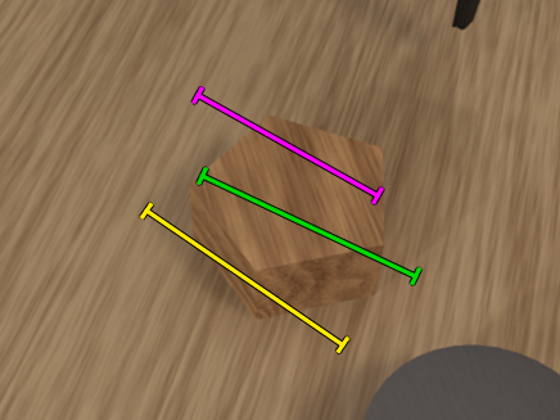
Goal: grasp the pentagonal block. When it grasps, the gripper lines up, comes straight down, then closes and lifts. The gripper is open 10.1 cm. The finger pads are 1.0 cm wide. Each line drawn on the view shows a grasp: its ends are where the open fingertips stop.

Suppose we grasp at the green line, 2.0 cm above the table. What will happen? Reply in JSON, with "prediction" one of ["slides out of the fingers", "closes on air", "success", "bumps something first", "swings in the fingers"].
{"prediction": "success"}
